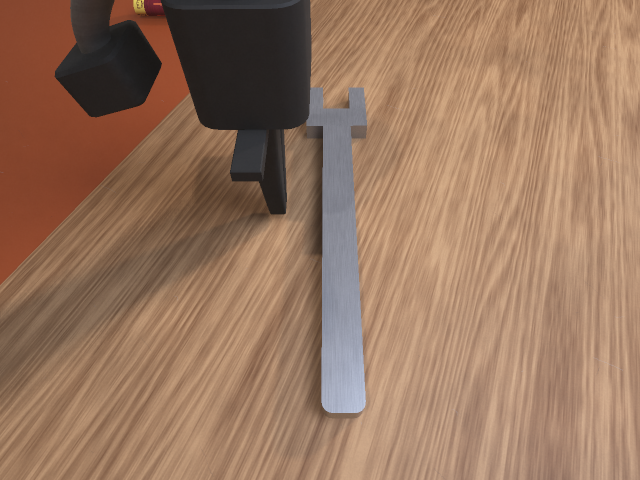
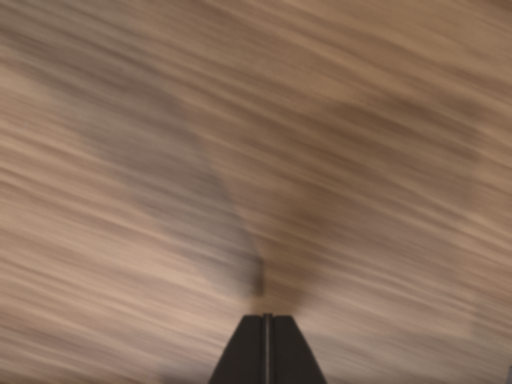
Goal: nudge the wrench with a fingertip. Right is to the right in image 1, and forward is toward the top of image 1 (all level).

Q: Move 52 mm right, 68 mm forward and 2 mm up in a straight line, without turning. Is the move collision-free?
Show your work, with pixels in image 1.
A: Path of the gripper's tip: [278, 207] to [352, 135]
Height above the table: 6 mm to 7 mm
After 40 mm, a finger hits the wrench at [323, 171].
Answer: No
